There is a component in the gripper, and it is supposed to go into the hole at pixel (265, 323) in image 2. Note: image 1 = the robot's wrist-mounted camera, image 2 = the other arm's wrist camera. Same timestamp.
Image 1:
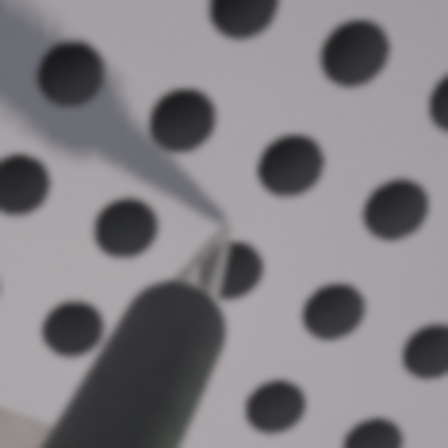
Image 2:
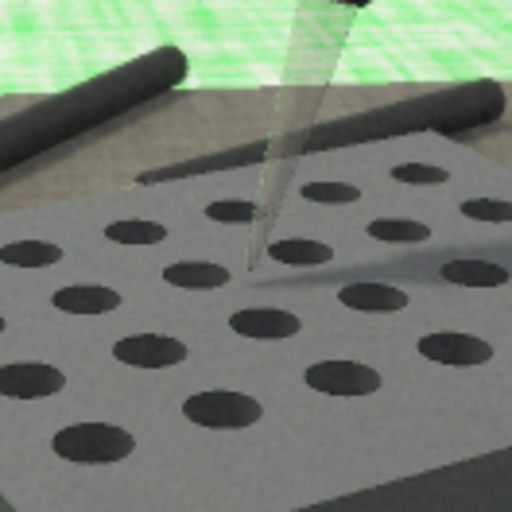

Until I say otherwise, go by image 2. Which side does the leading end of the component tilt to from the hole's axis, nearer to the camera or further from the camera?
Nearer
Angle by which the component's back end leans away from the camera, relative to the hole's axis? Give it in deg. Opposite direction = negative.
18
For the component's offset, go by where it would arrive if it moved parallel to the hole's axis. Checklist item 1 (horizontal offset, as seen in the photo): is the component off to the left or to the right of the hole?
Left
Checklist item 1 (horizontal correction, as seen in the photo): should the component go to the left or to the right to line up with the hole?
Right
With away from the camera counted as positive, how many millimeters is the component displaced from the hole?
8 mm
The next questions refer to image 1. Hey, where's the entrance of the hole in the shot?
(290, 166)
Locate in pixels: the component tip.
(226, 229)
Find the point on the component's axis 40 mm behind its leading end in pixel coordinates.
(131, 410)
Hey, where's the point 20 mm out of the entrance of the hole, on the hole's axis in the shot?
(360, 246)
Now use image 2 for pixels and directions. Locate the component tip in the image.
(249, 270)
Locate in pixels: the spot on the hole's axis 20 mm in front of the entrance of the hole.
(279, 91)
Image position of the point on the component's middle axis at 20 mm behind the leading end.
(315, 43)
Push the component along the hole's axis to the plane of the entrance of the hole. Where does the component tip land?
(248, 284)
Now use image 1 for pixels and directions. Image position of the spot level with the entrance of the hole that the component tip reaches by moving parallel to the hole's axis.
(223, 224)
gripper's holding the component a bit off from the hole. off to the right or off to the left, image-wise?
to the left
